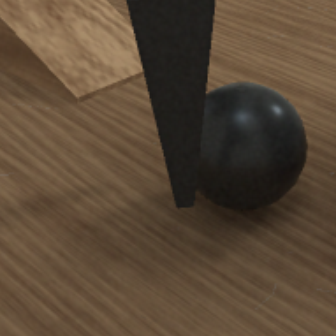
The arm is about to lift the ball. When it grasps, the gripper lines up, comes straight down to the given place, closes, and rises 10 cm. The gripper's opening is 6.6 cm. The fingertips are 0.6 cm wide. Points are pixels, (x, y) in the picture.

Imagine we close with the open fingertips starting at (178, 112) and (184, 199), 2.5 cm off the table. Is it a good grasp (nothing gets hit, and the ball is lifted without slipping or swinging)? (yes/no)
no
